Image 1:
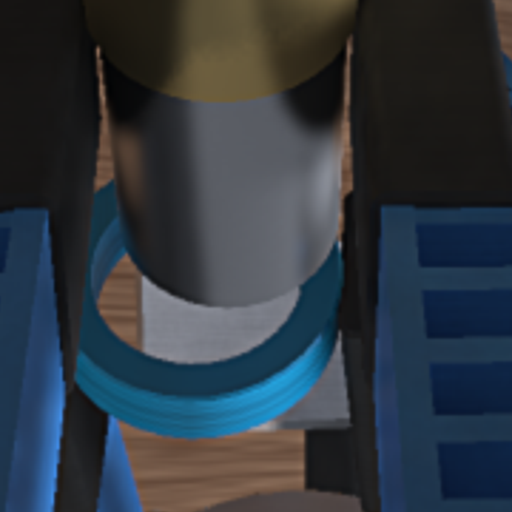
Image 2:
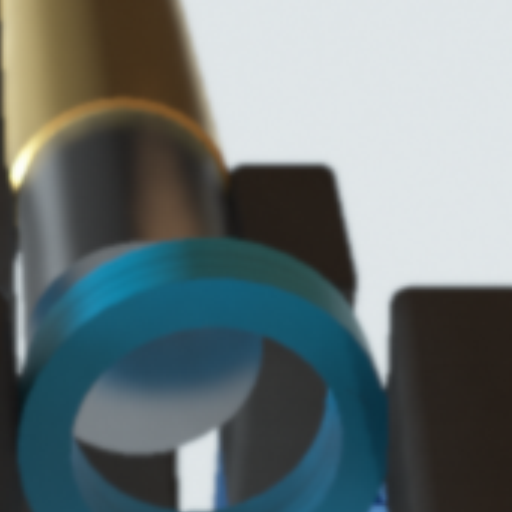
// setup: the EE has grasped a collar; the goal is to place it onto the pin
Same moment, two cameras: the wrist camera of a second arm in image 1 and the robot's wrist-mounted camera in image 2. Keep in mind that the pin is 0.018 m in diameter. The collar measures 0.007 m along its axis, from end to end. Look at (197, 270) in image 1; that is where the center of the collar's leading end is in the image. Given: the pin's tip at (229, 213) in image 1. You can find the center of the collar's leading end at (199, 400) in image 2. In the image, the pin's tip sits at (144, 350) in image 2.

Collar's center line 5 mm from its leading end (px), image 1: (199, 300)
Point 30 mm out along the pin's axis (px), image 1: (235, 392)
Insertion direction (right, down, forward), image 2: [-0.17, -0.50, 0.85]
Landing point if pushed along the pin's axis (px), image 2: (184, 326)
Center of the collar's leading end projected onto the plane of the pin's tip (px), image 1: (192, 194)

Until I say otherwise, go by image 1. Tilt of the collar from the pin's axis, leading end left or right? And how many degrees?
0.0°

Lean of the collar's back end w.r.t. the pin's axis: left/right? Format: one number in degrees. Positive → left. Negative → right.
0.0

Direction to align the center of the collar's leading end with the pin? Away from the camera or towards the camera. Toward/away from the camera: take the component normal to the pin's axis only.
Towards

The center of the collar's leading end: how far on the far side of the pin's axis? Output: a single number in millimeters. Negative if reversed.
2.1

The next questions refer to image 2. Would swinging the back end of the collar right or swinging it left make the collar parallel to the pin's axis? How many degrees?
0.0°
